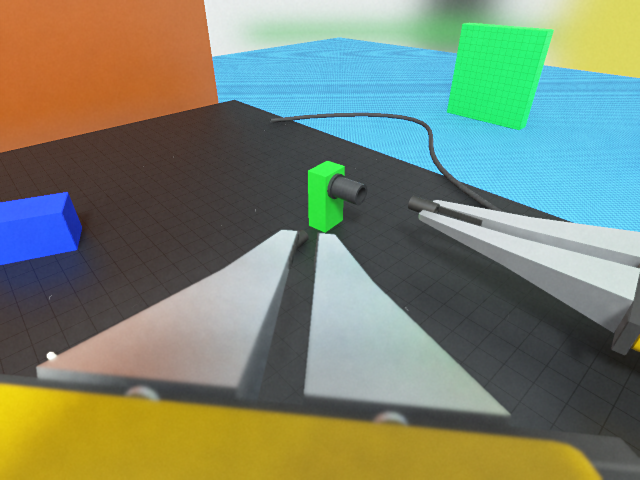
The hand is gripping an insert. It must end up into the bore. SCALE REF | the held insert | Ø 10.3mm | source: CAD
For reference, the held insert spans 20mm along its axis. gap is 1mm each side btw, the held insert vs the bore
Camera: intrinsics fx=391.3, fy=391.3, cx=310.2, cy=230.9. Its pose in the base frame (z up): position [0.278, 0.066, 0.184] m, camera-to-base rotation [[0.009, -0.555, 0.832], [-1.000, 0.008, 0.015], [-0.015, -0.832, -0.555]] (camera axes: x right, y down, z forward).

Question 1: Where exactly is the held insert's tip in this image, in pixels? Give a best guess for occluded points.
(411, 202)
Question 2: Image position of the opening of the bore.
(361, 195)
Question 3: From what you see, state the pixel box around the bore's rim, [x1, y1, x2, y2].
[356, 187, 365, 202]
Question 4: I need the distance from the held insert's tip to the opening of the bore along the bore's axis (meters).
0.0382 m
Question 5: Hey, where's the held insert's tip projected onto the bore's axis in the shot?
(405, 210)
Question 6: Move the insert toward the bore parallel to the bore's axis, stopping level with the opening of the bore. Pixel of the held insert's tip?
(367, 187)
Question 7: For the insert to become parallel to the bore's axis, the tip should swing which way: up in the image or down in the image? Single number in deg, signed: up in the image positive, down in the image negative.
0
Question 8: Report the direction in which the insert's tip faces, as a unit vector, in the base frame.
[0.63, 0.78, 0.00]
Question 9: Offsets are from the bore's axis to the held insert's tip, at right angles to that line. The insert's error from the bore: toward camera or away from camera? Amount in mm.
Away from camera, 5.1 mm.
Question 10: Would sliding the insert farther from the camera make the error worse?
Yes
